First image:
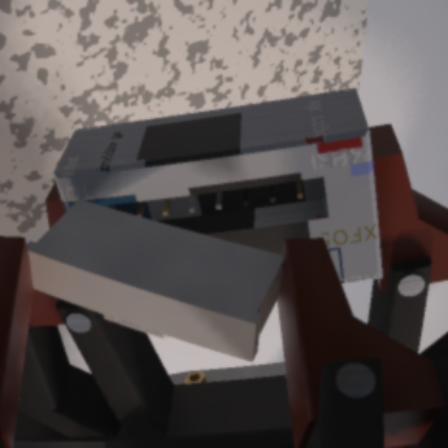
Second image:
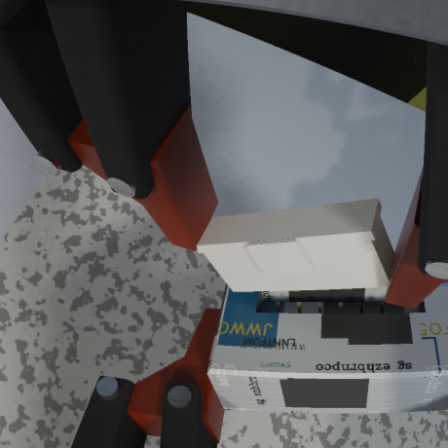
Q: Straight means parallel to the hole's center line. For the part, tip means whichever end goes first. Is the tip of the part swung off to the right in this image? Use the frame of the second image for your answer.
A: Yes.
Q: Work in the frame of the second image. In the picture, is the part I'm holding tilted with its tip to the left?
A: No
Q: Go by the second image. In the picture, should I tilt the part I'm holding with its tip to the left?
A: Yes
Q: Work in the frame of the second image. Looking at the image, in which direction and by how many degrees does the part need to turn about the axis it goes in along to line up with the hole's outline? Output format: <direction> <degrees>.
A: counterclockwise 12
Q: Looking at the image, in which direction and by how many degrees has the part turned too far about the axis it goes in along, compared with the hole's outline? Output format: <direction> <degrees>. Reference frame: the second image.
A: clockwise 12
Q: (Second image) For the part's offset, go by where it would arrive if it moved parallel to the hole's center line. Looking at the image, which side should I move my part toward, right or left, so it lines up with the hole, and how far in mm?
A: Right, 6 mm
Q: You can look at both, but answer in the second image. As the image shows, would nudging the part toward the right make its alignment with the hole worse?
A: No
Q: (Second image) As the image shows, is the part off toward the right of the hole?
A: No
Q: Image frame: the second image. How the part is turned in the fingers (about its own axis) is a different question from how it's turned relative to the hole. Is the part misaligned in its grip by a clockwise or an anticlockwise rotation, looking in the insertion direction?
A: Anticlockwise
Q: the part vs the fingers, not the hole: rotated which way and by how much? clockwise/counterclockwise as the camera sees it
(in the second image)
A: counterclockwise, 2°
